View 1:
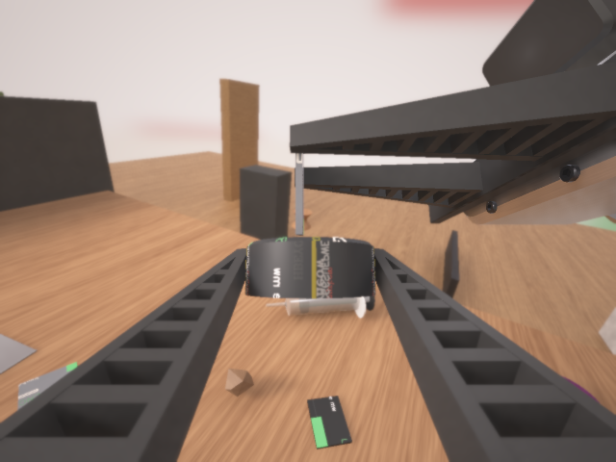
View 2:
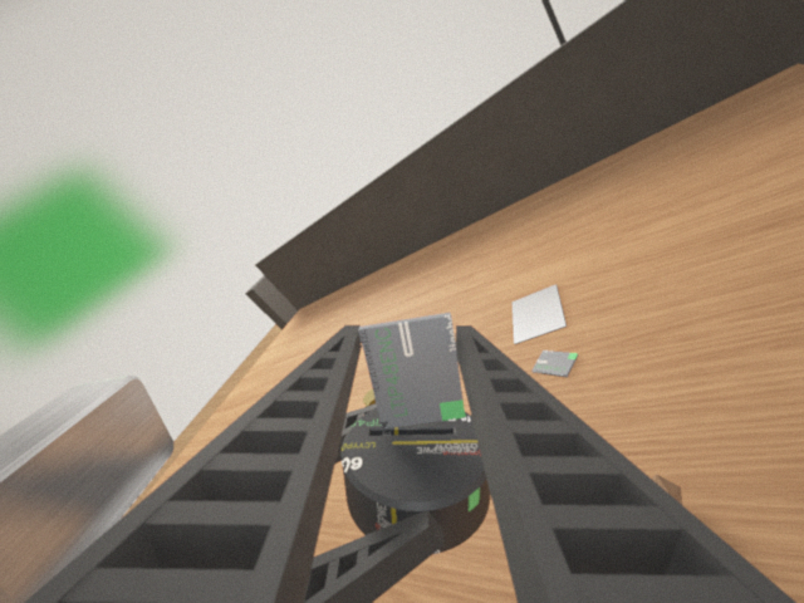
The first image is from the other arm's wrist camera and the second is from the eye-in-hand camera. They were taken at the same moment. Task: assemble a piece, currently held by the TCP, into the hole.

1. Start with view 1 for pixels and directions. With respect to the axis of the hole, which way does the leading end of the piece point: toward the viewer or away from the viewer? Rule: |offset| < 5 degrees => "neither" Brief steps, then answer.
Leading end at (300, 235)
20 mm back along its center line: (300, 178)
If it were straight, that would be at (300, 180)
The difference has a component of 2.8 px toward the viewer
At about 0.97 px/mm, that's 2.8 / 0.97 = 2.9 mm
Its back end leans asin(2.9 / 20) = 8° that way, so its leading end points away from the viewer
=> away

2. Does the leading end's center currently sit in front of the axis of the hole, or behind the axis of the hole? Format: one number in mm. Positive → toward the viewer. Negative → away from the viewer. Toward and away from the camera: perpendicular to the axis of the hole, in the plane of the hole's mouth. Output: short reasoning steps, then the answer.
View 1: leading end at (300, 235), hole at (298, 244)
View 2: leading end at (423, 421), hole at (412, 430)
Let g be the gap along the axis, d the offset away from view 1's camera, and s the offset to the right in view 1
s ≈ 0.5 mm
In view 1 it looks 3.3 mm out along the axis: 0.99 g - 0.12 d = 3.3
In view 2 it looks 3.3 mm across the axis (right is positive): 1.0 d + 0.03 s = 3.3
Solving: g = 3.7 mm, d = 3.3 mm
=> -3.3

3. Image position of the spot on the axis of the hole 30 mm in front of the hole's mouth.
(299, 160)

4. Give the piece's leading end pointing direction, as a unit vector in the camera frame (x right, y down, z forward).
[0.00, 1.00, -0.02]

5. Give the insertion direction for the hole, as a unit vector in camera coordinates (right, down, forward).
[0.00, 0.99, -0.17]

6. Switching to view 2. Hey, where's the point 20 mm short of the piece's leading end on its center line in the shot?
(412, 361)

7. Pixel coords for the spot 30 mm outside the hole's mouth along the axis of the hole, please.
(409, 338)

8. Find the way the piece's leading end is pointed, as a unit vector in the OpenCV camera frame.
[0.17, 0.92, 0.34]

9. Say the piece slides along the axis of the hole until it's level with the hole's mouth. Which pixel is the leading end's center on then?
(423, 431)

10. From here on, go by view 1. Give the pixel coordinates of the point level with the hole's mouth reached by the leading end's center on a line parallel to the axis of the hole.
(300, 245)
